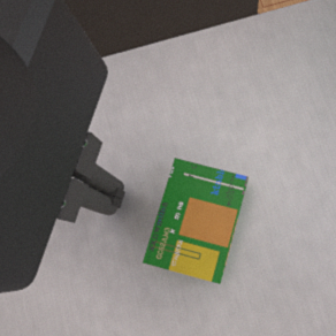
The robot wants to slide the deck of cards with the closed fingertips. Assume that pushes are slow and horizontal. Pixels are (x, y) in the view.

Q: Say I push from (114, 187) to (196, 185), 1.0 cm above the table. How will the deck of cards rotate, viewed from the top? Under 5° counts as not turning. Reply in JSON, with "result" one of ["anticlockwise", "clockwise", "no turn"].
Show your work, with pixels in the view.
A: In the view, it goes mostly right.
The center of mass is at (197, 220).
The push's line passes above the center of mass.
Pushing right, above the center of mass, turns it clockwise.
Answer: {"result": "clockwise"}
